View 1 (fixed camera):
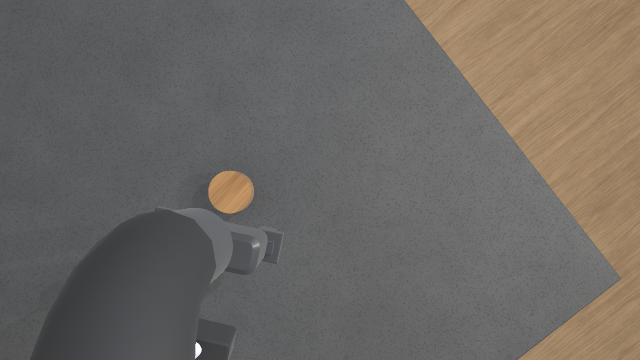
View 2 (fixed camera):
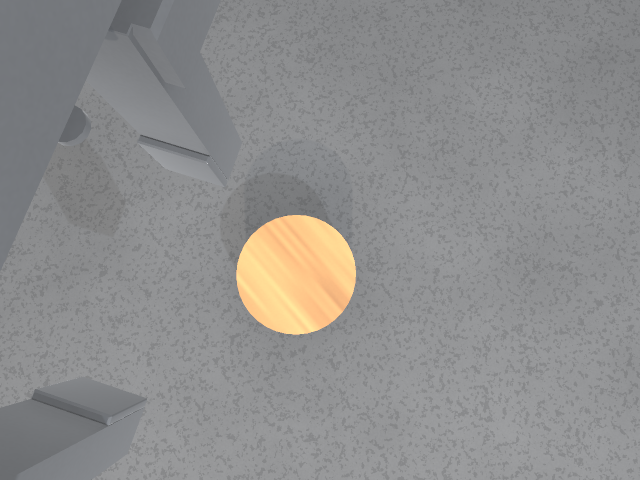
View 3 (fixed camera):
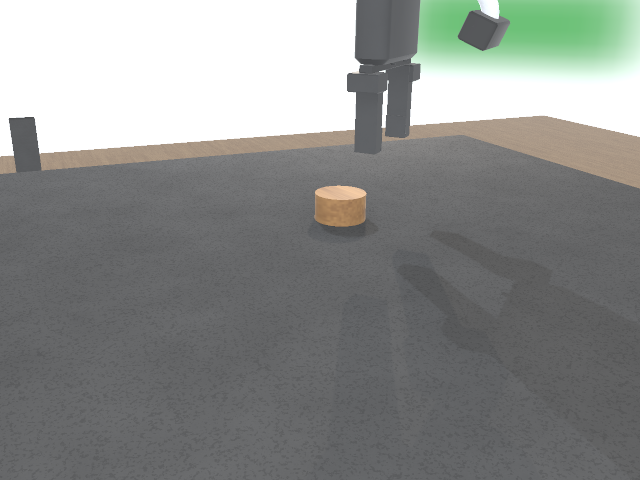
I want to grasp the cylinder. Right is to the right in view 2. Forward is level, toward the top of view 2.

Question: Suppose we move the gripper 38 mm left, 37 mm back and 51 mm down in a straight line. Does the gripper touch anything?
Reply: No.
